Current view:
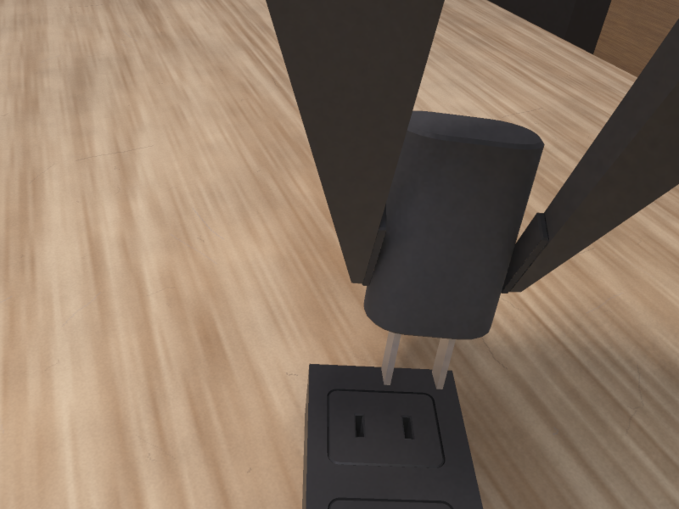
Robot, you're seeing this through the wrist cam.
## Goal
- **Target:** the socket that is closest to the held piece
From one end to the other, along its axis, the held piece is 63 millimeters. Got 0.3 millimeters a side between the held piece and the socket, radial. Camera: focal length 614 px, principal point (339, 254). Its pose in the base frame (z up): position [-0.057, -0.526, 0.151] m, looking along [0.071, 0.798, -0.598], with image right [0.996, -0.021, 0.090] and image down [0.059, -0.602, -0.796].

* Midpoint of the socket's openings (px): (383, 426)
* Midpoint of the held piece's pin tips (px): (411, 379)
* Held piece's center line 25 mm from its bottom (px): (431, 291)
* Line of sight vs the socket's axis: 39 deg
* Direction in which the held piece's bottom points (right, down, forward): [-0.13, 0.88, 0.45]

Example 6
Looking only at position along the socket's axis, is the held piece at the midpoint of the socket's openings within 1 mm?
No
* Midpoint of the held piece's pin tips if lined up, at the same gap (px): (394, 376)
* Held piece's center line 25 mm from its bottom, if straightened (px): (429, 302)
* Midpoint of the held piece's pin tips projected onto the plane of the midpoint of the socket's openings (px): (399, 429)

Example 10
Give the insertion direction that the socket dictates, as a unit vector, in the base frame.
[0.00, 0.00, -1.00]

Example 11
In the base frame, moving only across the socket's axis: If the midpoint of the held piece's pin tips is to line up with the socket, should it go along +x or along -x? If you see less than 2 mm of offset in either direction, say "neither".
-x

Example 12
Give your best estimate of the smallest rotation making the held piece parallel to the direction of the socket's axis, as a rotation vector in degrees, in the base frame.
[10, -3, 0]

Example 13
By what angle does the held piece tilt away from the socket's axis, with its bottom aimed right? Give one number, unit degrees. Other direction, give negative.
0

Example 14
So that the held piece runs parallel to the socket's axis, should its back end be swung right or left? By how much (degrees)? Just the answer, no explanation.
0 deg

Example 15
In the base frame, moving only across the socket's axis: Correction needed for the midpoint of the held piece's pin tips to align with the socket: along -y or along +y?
+y

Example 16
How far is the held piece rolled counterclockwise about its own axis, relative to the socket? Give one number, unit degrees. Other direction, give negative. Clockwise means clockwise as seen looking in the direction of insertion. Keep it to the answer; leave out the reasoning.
0

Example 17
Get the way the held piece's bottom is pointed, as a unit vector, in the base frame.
[-0.05, -0.17, -0.98]

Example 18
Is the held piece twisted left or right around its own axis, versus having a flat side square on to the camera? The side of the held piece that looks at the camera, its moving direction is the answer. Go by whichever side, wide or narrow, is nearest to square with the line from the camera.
Right

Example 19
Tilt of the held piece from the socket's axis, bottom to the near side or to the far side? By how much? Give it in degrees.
10 deg to the near side

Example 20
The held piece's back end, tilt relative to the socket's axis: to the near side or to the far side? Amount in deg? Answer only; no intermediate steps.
10 deg to the far side
